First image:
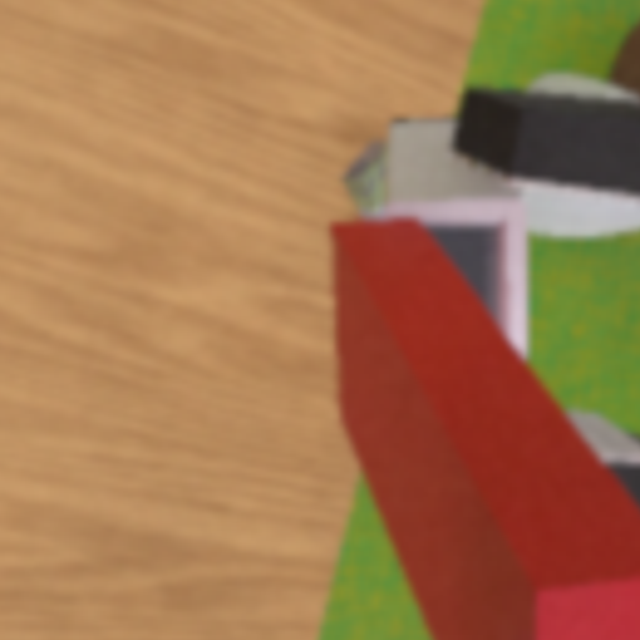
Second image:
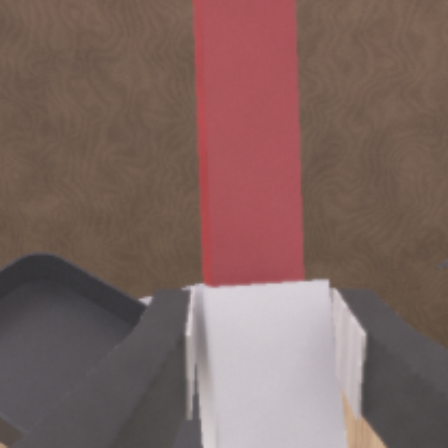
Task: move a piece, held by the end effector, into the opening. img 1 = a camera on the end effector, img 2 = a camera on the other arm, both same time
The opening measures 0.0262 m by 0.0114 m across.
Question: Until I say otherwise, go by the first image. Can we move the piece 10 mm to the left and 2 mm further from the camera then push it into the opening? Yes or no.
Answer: No. That move goes the wrong way. Swing the piece's rear end 10° to the left, pivoting on its tip. Shift the piece 10 mm to the right and 2 mm further from the camera. Then slide it straight in.
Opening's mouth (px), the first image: (456, 324)
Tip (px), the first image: (377, 317)
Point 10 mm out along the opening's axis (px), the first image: (458, 349)
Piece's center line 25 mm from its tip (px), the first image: (411, 380)
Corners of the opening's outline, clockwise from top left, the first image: (409, 227), (499, 224), (502, 418), (415, 420)
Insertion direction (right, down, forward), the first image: [-0.10, -0.24, 0.97]
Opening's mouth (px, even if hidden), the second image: (257, 287)
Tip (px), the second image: (252, 283)
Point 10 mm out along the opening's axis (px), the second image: (254, 249)
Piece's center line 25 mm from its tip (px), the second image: (249, 193)
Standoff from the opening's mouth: 2 mm
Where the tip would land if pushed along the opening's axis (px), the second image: (253, 290)
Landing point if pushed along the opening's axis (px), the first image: (377, 312)
